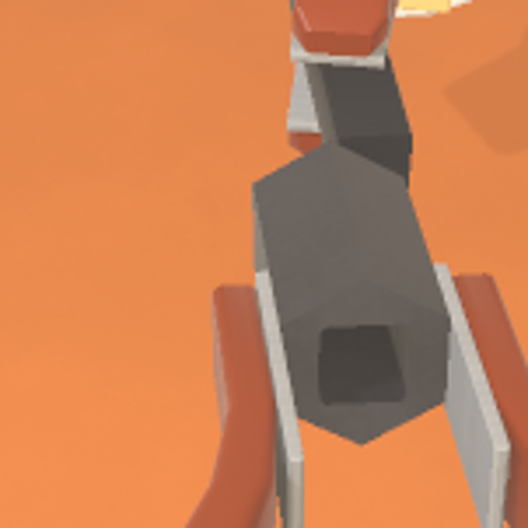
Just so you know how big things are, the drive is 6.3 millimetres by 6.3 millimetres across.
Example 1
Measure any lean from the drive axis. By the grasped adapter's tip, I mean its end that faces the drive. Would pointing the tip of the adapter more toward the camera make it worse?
No
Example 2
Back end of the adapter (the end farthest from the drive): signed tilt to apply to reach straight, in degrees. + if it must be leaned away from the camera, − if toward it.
12°
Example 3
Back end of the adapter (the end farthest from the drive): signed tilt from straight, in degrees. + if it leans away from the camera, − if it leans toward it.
-12°
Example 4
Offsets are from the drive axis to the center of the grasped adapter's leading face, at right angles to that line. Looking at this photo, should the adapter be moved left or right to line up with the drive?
It should be moved right.
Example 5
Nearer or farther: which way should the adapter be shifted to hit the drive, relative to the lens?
Nearer
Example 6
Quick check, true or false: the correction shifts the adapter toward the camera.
True
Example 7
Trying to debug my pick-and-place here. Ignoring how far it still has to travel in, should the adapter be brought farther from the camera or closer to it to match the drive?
Closer
